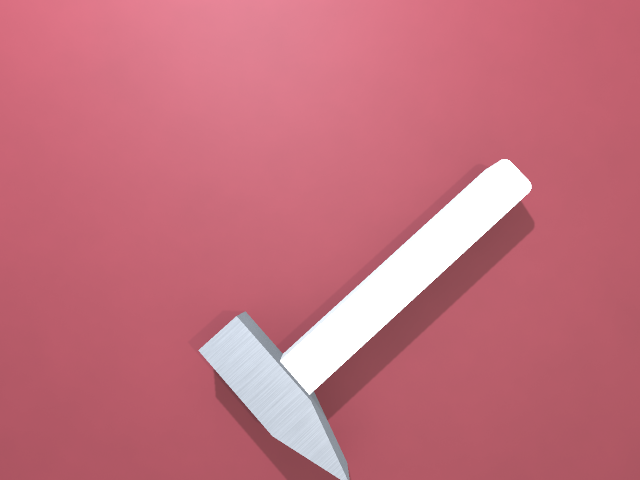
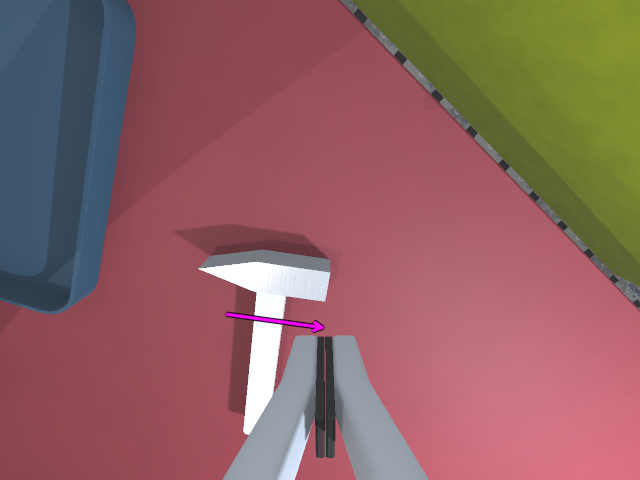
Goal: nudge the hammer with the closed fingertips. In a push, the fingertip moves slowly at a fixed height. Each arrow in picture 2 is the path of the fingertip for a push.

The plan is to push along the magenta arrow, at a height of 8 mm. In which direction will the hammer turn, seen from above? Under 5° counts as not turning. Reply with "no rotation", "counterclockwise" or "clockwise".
counterclockwise
